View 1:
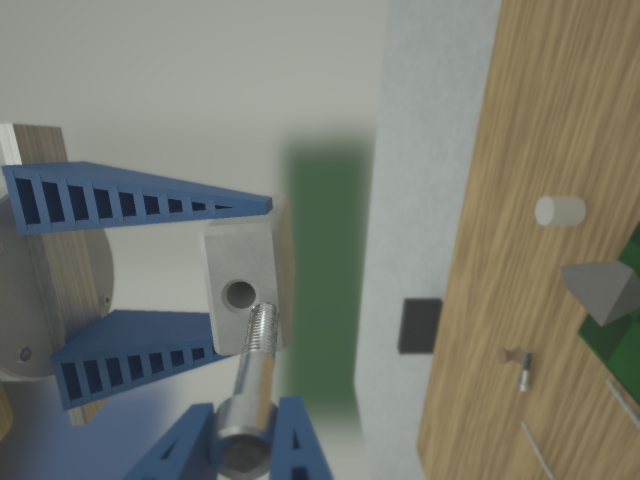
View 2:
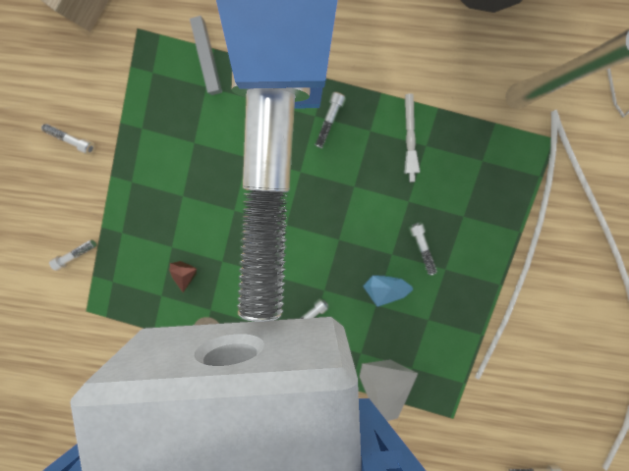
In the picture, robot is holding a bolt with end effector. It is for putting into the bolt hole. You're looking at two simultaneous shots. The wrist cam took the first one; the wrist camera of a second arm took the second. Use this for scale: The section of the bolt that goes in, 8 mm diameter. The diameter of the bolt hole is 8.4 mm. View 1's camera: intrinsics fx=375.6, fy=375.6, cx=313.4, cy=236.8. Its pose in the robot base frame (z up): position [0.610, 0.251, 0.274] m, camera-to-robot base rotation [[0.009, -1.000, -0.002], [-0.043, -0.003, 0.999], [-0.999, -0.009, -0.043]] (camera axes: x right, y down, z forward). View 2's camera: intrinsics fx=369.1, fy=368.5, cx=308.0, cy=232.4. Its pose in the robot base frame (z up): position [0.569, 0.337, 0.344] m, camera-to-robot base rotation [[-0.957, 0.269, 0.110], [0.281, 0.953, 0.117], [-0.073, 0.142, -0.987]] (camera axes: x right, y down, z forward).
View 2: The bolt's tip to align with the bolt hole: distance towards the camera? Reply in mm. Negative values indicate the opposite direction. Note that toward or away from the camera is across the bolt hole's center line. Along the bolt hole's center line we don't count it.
5.9

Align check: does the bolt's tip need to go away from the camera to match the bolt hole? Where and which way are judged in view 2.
no

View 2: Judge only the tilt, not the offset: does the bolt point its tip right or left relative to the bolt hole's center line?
left

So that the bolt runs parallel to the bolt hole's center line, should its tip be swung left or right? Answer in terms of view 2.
right
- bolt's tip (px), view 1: (265, 313)
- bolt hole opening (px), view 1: (240, 296)
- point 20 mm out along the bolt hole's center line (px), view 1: (226, 329)
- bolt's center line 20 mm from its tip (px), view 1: (257, 360)
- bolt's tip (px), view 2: (260, 313)
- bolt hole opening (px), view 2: (229, 348)
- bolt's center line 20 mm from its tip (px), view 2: (265, 199)
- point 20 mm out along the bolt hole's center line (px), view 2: (217, 223)
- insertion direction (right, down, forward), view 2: [0.06, 0.99, 0.15]
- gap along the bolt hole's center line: 2.8 mm
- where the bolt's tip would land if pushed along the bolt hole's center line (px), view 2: (261, 329)
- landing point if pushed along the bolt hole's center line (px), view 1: (266, 308)

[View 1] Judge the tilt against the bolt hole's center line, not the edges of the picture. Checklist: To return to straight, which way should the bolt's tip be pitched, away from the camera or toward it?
The tip should be pitched 6.6° away from the camera.

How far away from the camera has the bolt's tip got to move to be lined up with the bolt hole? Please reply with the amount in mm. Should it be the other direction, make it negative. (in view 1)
-1.2

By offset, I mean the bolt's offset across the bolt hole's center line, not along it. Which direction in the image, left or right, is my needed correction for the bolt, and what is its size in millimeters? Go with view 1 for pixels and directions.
Left, 7.9 mm

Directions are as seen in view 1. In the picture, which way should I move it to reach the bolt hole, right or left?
left
